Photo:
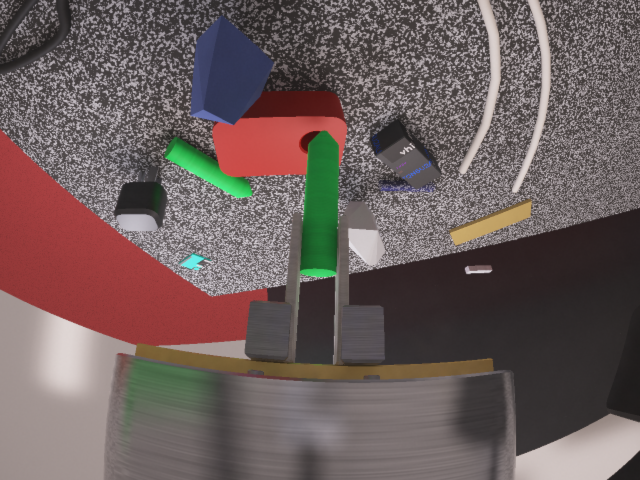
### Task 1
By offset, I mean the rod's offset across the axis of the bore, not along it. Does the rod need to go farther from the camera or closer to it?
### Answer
Farther from the camera, by 14.3 mm.
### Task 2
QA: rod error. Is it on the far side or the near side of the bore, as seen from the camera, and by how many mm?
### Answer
Near side, 14.3 mm
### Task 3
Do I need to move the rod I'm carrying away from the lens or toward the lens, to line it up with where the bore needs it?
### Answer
I need to move it away from the lens.
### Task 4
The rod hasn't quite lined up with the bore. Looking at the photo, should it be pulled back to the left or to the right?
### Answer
It should be pulled back to the left.
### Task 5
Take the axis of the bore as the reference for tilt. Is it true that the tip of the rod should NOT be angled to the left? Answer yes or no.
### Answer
no
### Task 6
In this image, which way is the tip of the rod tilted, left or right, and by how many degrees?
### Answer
Right, 9 degrees
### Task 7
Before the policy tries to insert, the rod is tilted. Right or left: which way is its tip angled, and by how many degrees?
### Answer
Right, 9 degrees
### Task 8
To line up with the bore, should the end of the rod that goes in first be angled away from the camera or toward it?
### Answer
away
